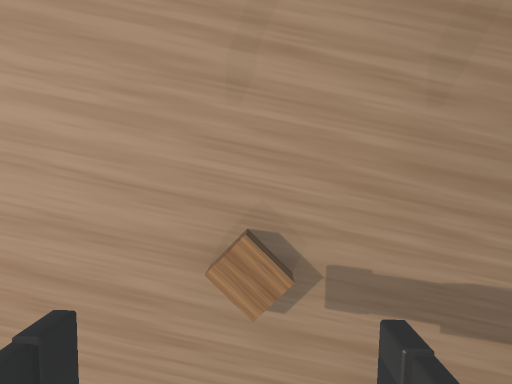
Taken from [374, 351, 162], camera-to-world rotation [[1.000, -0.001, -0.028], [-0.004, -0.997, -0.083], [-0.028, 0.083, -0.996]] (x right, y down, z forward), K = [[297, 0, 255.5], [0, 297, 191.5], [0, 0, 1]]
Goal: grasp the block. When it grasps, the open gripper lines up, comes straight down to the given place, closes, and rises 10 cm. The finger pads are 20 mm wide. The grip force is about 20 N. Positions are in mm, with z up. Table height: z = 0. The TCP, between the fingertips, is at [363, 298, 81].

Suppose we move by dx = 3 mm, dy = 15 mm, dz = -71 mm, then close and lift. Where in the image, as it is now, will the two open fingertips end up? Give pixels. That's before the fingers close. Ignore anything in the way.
[166, 239] and [331, 242]

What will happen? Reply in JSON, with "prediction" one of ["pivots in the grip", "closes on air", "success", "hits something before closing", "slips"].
{"prediction": "slips"}

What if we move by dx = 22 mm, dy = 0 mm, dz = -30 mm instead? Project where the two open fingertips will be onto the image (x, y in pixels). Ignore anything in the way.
[181, 302] and [405, 308]
